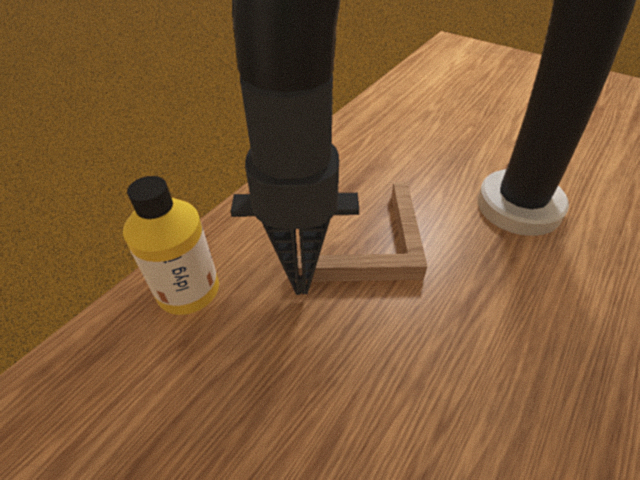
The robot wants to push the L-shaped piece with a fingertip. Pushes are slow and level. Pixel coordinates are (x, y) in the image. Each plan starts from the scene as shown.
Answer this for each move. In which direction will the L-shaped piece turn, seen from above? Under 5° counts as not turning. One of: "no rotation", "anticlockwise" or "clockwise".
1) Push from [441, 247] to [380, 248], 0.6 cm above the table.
no rotation
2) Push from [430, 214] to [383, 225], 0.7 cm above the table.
anticlockwise
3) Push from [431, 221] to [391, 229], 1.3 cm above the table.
anticlockwise
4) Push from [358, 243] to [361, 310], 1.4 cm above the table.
anticlockwise
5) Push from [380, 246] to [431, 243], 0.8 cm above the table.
no rotation
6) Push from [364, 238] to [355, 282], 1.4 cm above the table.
anticlockwise
